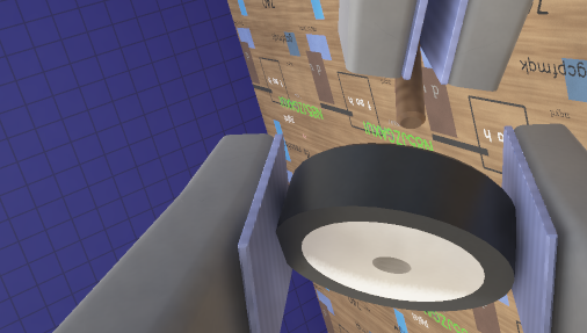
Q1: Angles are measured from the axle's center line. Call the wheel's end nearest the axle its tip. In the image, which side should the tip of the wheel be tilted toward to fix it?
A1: Left
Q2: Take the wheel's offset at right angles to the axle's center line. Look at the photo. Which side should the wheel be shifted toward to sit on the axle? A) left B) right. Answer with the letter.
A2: B
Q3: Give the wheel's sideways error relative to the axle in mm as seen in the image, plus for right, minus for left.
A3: -2.2 mm
